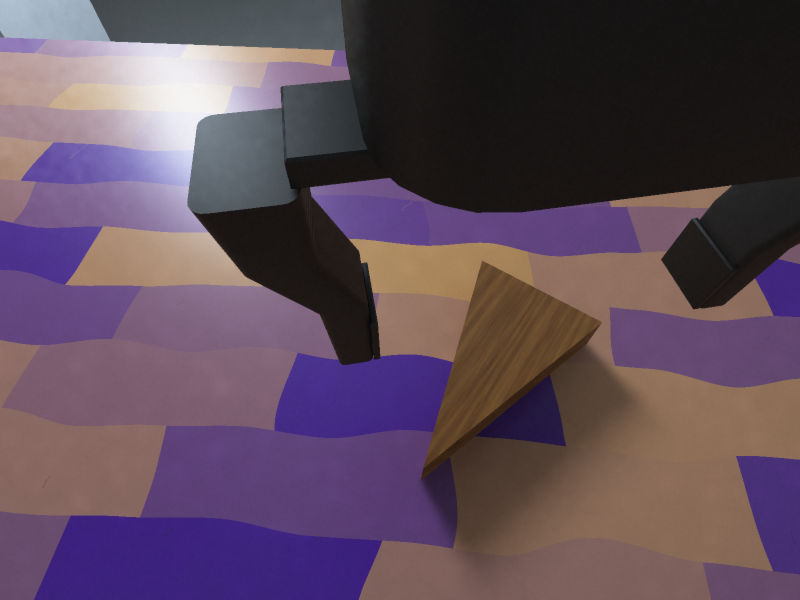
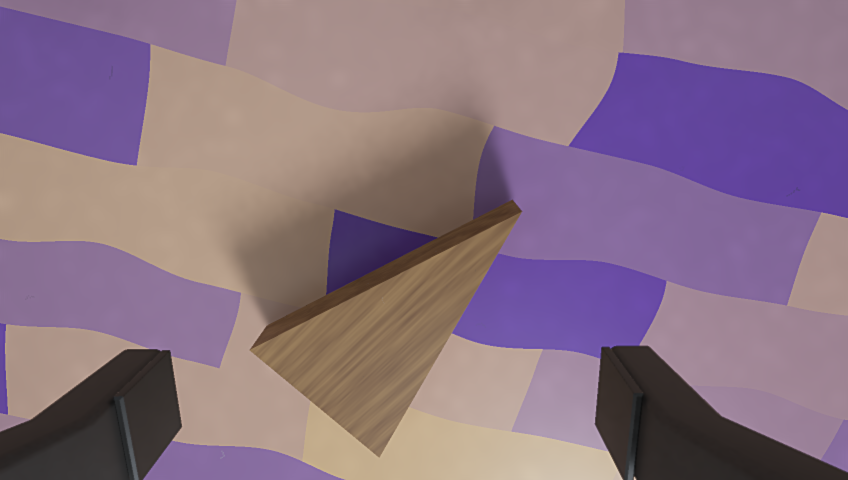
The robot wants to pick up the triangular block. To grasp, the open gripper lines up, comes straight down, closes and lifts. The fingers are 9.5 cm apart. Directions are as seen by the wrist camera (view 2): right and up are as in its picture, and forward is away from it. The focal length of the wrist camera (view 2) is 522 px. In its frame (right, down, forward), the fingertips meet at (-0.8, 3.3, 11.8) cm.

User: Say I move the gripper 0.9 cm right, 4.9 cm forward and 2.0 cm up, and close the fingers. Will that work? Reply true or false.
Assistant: true
